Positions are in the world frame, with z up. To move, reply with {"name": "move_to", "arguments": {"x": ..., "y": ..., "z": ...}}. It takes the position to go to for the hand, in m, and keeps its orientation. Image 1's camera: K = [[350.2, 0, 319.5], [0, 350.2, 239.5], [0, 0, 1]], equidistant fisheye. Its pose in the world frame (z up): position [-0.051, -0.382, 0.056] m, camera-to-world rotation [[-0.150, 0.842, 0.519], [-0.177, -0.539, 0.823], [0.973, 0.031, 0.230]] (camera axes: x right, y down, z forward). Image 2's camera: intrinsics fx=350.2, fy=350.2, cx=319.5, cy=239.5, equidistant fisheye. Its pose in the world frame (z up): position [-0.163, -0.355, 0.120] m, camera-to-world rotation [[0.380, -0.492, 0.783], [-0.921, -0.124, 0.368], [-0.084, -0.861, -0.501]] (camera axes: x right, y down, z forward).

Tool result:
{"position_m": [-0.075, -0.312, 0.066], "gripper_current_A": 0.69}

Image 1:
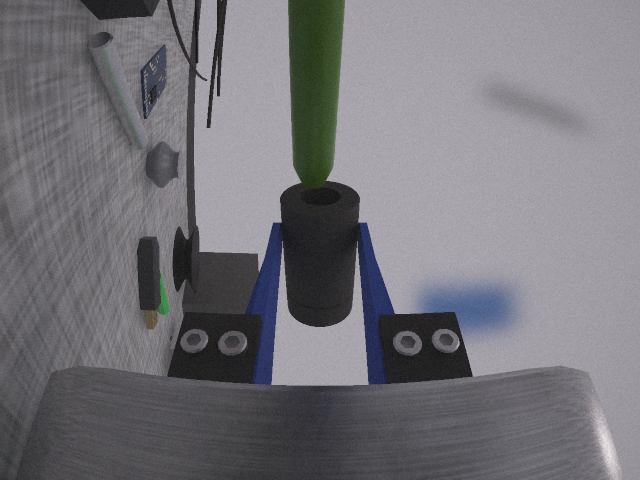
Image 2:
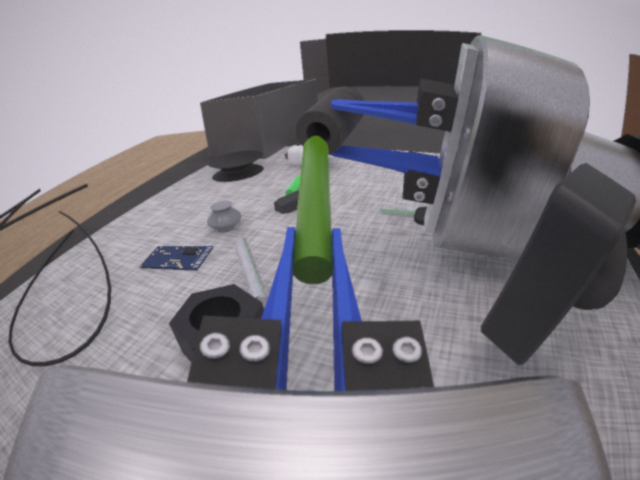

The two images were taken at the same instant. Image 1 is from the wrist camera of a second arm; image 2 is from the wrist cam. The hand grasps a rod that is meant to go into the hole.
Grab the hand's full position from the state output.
[-0.075, -0.312, 0.066]

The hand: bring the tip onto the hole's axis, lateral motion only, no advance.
{"name": "move_to", "arguments": {"x": -0.075, "y": -0.311, "z": 0.068}}

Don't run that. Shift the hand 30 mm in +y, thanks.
{"name": "move_to", "arguments": {"x": -0.075, "y": -0.282, "z": 0.066}}
